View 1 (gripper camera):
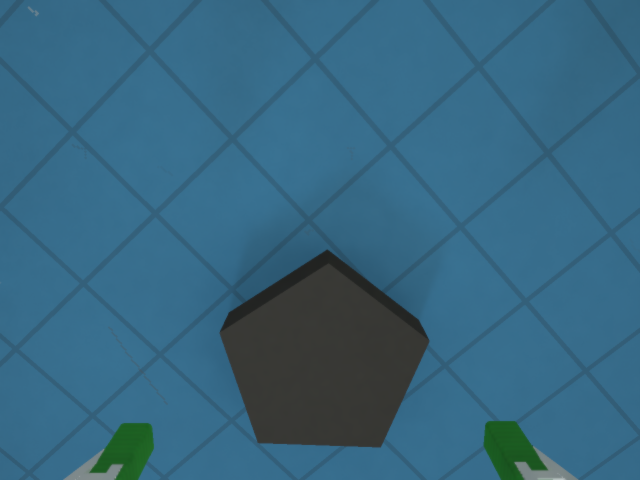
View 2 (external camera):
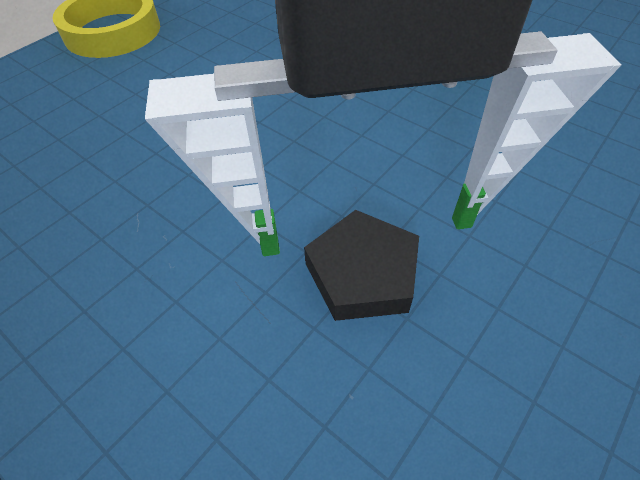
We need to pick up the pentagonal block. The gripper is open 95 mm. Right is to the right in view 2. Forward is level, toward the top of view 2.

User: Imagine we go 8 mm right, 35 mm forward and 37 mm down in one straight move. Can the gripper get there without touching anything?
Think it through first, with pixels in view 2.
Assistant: Path of the gripper's tip: (367, 235) to (372, 227)
Height above the table: 47 mm to 10 mm
Nothing is in the way.
Answer: Yes.
